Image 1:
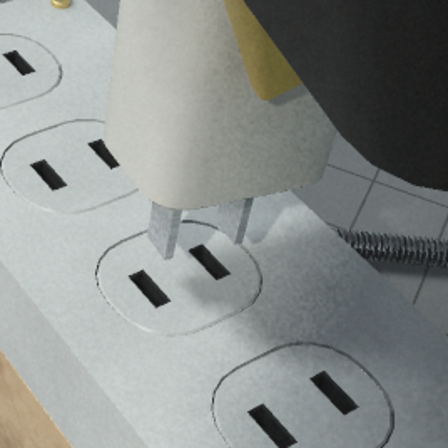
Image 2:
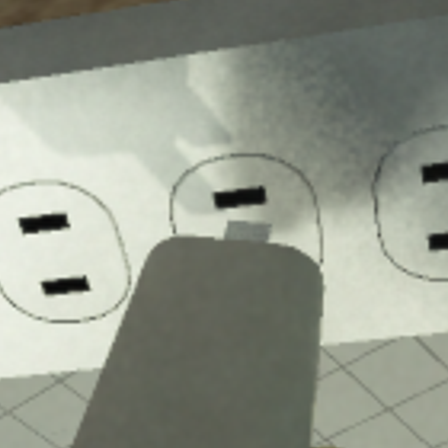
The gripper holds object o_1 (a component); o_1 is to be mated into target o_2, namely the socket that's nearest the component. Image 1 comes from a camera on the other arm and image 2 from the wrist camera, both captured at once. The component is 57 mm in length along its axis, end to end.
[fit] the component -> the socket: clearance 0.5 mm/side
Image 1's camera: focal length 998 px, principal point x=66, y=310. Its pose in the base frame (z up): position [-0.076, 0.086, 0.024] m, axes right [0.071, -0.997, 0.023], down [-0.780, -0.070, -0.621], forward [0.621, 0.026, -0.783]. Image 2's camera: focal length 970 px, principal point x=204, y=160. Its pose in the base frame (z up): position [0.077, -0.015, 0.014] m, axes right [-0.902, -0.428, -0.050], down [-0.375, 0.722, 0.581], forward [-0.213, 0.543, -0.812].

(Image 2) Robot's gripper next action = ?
Tilt the component's back end 6.3° right and 2.1° farther from the camera, pivoting on its leading end. Roll it 10.6° counterclockwise, as seen from its back end. Move the component 0.6 mm left and 0.7 mm farther from the camera. Then guide it straight in.
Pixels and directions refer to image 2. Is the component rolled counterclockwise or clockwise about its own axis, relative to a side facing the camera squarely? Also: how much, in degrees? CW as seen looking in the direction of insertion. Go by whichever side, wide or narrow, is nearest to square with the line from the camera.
counterclockwise, 9.8°
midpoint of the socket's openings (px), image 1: x=179, y=275
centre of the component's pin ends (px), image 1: x=194, y=241
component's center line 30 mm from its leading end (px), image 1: x=229, y=74
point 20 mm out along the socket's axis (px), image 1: x=202, y=186
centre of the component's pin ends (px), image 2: x=249, y=260
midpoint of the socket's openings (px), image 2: x=247, y=231
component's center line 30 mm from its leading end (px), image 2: x=216, y=401
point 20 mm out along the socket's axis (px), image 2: x=243, y=315
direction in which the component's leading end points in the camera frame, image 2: [0.17, -0.48, 0.86]
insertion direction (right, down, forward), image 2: [0.06, -0.52, 0.85]
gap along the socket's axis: 8.4 mm
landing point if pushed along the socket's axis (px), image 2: x=251, y=227
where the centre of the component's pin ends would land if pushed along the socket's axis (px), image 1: x=185, y=276
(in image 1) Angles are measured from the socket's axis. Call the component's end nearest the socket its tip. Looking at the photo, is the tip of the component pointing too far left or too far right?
It's pointing too far right.
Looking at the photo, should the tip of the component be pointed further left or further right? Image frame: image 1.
It should be pointed further left.
